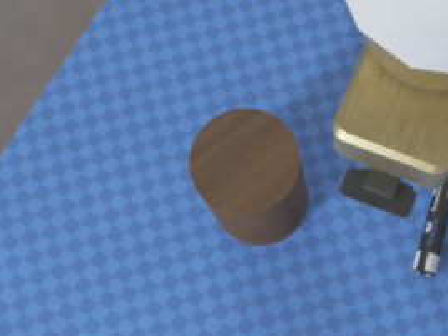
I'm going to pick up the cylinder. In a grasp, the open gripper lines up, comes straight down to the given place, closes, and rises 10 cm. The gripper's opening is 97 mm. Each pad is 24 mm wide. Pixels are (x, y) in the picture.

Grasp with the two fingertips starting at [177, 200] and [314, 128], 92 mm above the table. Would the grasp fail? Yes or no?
No
